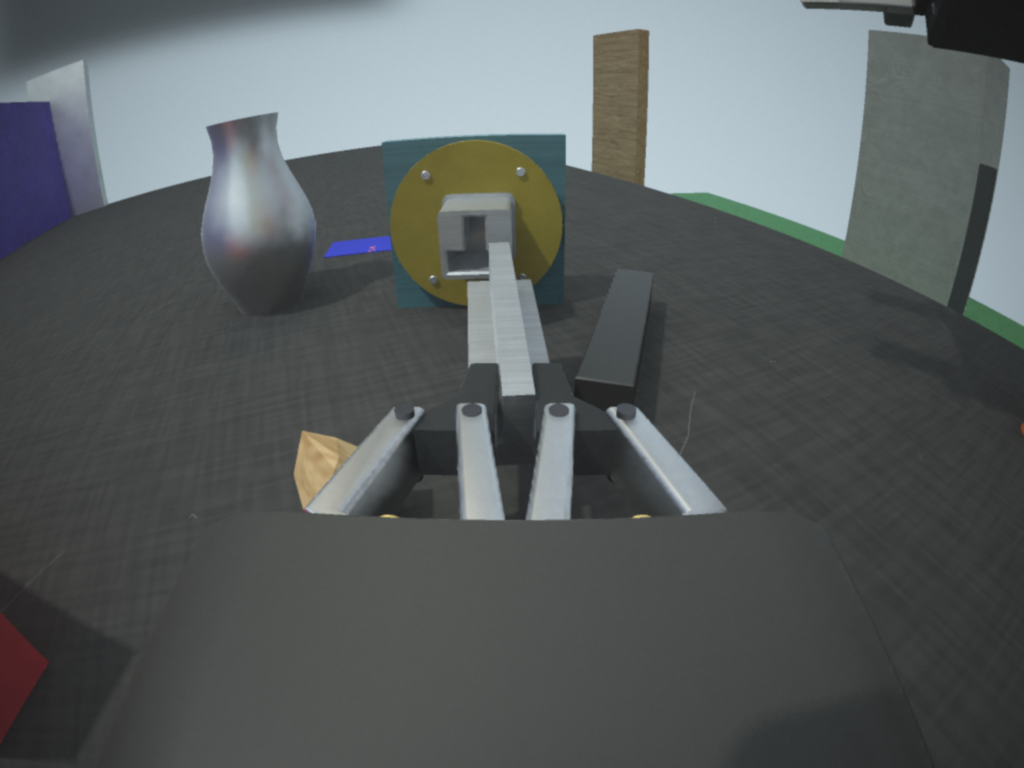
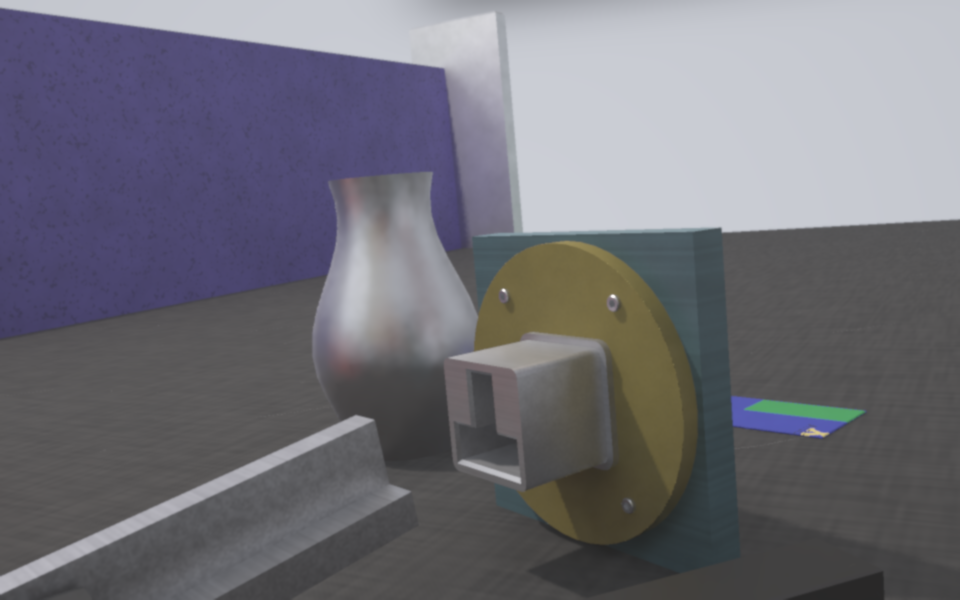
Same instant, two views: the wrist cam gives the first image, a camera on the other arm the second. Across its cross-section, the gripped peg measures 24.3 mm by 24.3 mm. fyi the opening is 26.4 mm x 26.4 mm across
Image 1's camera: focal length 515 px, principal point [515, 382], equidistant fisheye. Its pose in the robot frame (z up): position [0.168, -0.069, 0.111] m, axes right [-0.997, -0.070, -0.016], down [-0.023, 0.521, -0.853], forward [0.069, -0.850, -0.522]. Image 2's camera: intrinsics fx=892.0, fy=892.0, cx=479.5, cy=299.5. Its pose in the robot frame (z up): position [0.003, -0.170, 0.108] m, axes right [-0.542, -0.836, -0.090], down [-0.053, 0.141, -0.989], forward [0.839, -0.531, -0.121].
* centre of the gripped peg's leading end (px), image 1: [499, 271]
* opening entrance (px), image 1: [475, 245]
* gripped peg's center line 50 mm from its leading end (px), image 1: [508, 348]
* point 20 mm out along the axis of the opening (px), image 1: [471, 258]
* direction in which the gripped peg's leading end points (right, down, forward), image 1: [-0.08, -0.64, 0.77]
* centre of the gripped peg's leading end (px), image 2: [376, 466]
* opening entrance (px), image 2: [483, 422]
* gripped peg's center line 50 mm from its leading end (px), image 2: [174, 568]
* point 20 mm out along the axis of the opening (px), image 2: [421, 439]
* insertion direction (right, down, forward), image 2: [0.80, -0.14, 0.59]
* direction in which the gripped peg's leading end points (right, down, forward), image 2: [0.72, -0.29, 0.63]
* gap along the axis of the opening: 0.0403 m
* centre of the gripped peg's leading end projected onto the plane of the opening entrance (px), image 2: [510, 426]
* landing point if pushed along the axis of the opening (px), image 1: [501, 242]
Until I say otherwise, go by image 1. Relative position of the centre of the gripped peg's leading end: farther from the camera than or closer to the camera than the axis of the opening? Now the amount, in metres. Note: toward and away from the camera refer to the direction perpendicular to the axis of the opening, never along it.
closer, 0.0032 m
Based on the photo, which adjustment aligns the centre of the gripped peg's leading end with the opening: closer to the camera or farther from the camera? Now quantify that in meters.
farther, 0.0032 m
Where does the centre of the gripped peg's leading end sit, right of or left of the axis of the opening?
right
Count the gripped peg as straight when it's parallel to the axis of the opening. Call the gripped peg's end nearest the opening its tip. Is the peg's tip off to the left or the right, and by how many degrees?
The left, 6.1°
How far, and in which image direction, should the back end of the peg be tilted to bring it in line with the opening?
6.1° to the left
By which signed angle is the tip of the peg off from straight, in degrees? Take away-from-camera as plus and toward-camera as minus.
-7.2°
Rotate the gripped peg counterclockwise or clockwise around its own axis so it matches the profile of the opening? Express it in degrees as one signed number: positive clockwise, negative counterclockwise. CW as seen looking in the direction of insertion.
-0.9
